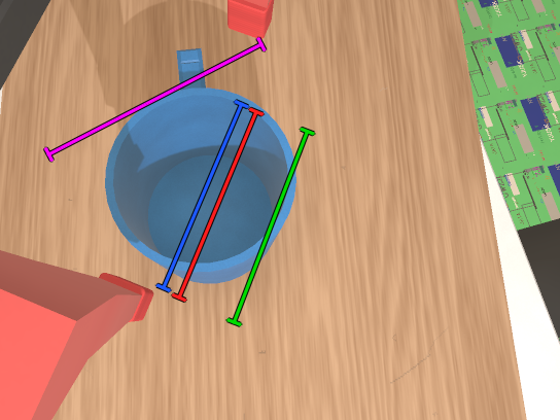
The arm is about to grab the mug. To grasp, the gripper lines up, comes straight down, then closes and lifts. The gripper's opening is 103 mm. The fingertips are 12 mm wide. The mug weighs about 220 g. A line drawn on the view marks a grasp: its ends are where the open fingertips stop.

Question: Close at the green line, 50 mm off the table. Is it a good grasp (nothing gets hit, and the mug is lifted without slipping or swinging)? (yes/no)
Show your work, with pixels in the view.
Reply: Open fingertips: [234, 322] and [307, 131]
Way in: clear.
The fingers overlap it by 39 mm from their tips.
They meet a corner or a slope.
That's too steep for friction to hold.
Answer: no
